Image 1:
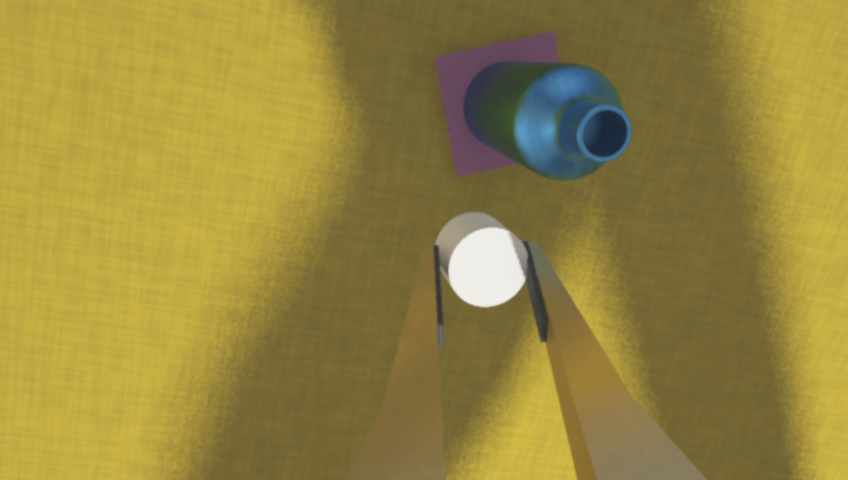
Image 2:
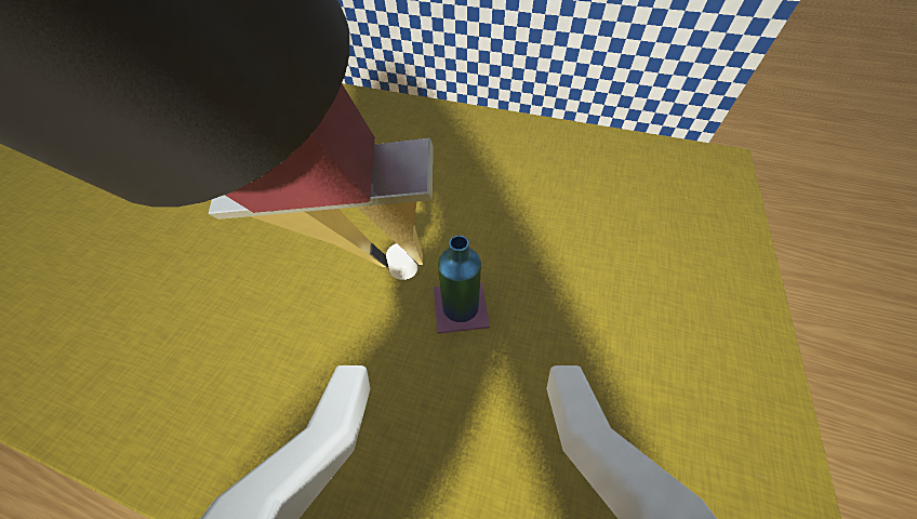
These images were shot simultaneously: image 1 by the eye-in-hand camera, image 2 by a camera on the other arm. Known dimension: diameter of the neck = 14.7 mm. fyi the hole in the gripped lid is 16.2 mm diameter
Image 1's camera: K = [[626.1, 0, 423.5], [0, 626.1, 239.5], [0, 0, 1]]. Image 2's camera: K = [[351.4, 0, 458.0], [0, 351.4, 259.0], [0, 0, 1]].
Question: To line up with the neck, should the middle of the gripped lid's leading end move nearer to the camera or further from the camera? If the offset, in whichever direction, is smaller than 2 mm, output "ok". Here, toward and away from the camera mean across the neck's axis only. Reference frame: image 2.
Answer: further
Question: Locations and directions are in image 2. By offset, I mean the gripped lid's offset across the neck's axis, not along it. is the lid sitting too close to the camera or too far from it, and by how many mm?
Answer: too close to the camera, 18.9 mm
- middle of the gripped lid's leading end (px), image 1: x=471, y=248
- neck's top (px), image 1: x=605, y=133
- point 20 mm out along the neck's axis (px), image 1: x=642, y=144
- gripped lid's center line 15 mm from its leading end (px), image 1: x=488, y=266
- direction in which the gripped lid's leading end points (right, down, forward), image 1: [-0.19, -0.27, 0.94]
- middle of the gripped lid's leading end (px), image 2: x=403, y=268
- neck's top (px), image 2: x=458, y=242
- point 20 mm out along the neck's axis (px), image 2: x=458, y=224
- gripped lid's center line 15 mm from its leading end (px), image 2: x=401, y=254
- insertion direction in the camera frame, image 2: [0.02, 0.59, 0.80]
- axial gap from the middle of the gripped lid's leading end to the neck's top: 3.6 mm
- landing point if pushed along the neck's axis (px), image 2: x=404, y=271
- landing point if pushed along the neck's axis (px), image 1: x=468, y=244
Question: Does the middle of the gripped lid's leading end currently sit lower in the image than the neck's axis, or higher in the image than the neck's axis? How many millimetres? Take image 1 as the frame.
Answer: lower, 27.9 mm
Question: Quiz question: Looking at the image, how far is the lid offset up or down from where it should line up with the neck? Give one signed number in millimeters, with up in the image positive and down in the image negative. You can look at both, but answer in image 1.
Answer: -27.9 mm
